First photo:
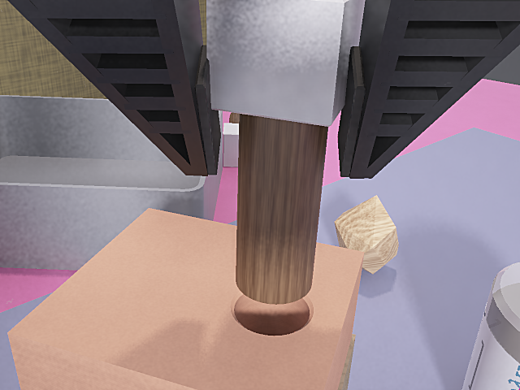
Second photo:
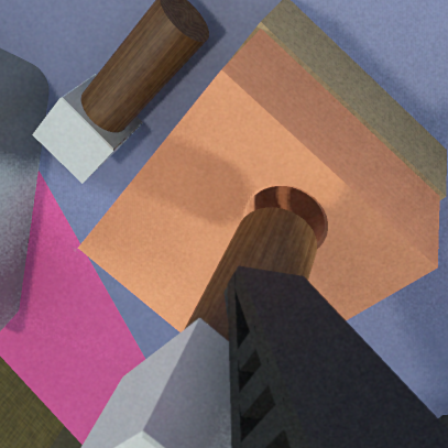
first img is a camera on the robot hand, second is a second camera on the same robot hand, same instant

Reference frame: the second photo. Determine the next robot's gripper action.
It's lined up and straight, so push it straight in.
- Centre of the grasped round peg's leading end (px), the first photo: [273, 279]
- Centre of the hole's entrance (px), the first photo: [272, 306]
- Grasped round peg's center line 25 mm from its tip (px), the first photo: [279, 193]
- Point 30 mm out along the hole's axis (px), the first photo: [277, 207]
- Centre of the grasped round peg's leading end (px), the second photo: [275, 242]
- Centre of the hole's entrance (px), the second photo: [283, 222]
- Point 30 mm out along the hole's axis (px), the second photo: [251, 297]
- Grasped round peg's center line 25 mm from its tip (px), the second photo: [248, 309]
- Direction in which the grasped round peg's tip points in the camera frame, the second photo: [0.36, -0.57, 0.74]
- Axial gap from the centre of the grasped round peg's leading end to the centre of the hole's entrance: 8.9 mm
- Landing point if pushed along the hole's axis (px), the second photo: [284, 223]
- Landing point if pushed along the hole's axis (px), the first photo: [272, 307]
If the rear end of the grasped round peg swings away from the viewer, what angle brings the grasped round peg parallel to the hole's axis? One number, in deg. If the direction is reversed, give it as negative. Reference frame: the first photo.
0
